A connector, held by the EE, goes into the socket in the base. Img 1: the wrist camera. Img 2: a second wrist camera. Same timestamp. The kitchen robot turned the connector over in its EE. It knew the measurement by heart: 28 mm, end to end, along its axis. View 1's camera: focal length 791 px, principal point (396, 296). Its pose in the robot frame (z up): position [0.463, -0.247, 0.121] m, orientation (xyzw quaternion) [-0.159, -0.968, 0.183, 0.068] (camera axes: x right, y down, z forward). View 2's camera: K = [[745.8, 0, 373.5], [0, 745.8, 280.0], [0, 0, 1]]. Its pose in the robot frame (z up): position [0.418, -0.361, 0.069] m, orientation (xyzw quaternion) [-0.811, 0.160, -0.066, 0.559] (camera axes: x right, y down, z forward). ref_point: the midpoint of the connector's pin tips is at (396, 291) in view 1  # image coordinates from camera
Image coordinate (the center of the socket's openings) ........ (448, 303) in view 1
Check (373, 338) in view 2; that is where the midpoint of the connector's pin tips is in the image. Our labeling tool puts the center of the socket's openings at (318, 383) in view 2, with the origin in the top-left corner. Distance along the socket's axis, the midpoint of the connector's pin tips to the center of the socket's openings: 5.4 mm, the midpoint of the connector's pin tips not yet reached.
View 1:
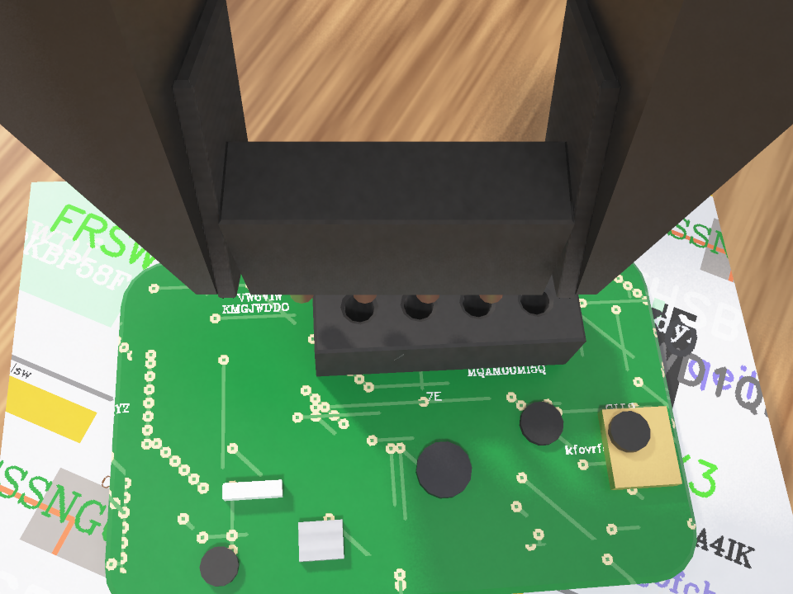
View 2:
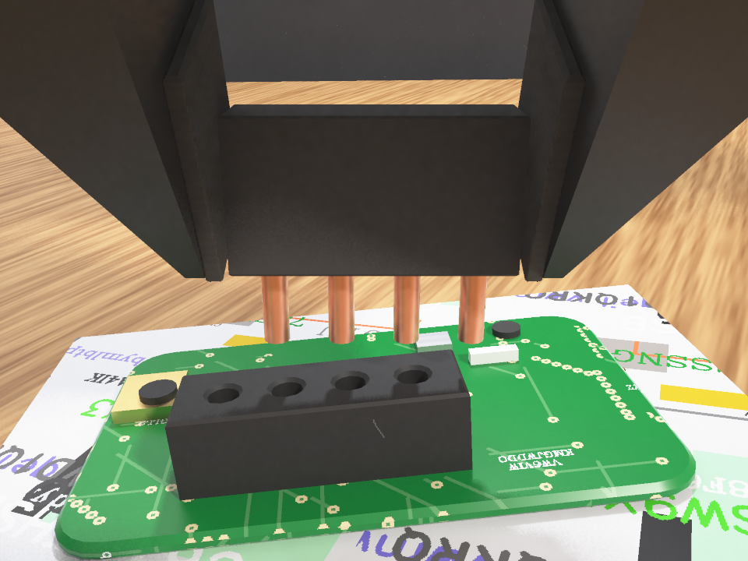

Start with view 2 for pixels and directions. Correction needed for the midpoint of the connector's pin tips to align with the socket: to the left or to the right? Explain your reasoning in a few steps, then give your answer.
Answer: Lower end at (373, 338), socket at (318, 383)
Gap along the axis ≈ 5.4 mm
Pushed straight in, it lands at (377, 376)
Its miss has a component of 59.0 px to the right
Scale that way ≈ 7.92 px/mm
Offset = 59.0 / 7.92 = 7.4 mm
So: Left
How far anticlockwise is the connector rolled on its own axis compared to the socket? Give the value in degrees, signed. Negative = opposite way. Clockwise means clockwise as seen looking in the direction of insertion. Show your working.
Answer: Across its lower end, its midline runs from (266, 338) to (481, 338)
Matched to the socket, that would run from (265, 341) to (480, 335)
So it's rolled about 4° clockwise
So: -4
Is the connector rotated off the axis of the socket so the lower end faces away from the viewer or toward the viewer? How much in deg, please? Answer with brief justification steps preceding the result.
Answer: Lower end at (373, 338)
20 mm back along its center line: (373, 180)
If it were straight, that would be at (361, 181)
The difference has a component of 0.0 px away from the viewer
At about 2.15 px/mm, that's 0.0 / 2.15 = 0.0 mm
Its tail end leans asin(0.0 / 20) = 0° that way
So: 0°
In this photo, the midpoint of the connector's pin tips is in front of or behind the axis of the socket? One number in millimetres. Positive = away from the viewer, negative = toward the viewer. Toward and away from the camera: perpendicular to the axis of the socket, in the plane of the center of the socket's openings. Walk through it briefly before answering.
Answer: View 2: lower end at (373, 338), socket at (318, 383)
View 1: lower end at (396, 291), socket at (448, 303)
Let g be the gap along the axis, d the offset away from view 2's camera, and s the offset to the right in view 2
s ≈ 7.5 mm
In view 2 it looks 4.7 mm out along the axis: 0.88 g + 0.48 d - 0.02 s = 4.7
In view 1 it looks -0.9 mm out along the axis: 0.39 g - 0.84 d - 0.38 s = -0.9
Solving: g = 5.4 mm, d = 0.2 mm
So: 0.2
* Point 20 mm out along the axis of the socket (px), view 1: (472, 236)
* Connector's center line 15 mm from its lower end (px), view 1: (396, 240)
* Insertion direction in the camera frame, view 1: [-0.07, 0.38, 0.92]
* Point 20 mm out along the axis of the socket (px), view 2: (301, 232)
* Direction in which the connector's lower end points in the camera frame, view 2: [0.00, 0.93, 0.36]
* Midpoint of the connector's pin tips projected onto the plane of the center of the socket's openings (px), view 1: (393, 307)
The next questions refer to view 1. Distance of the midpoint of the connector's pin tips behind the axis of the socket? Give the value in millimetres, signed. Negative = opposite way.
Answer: -2.7
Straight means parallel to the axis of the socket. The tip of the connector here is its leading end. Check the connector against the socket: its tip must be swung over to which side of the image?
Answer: Left
